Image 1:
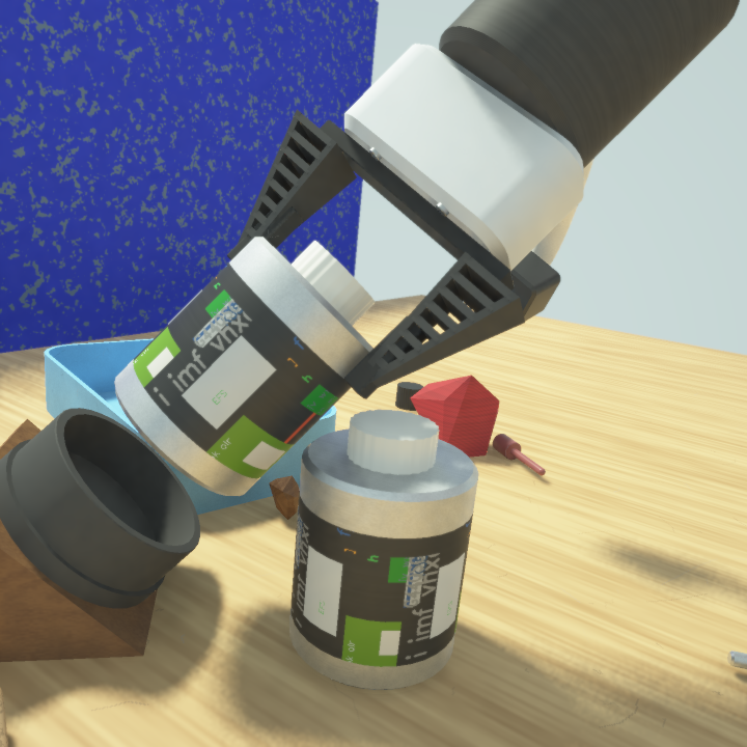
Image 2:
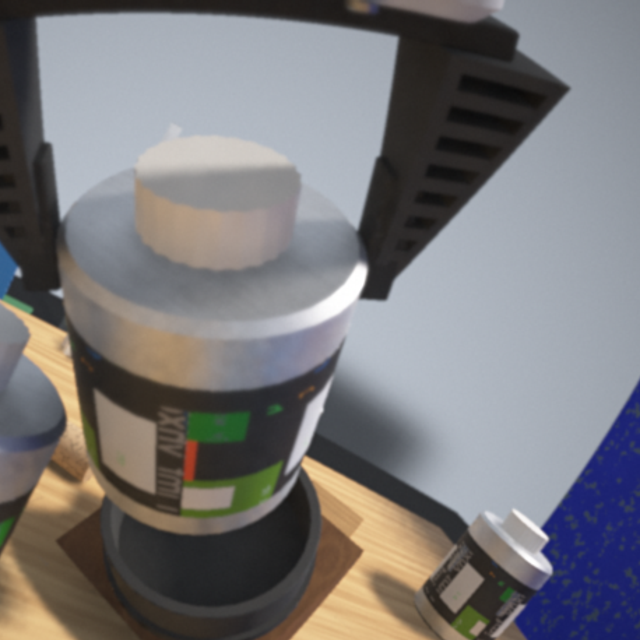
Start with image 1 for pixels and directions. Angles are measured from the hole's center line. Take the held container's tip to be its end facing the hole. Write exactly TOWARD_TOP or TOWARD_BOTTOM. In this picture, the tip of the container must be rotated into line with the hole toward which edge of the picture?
TOWARD_TOP
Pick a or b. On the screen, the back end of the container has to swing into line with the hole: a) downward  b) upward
a
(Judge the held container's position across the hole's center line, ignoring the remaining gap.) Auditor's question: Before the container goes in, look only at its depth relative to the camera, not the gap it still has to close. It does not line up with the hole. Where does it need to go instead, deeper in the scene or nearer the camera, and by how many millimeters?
Deeper in the scene, 9.9 mm
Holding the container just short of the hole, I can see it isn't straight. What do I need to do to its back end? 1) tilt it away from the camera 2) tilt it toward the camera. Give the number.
2
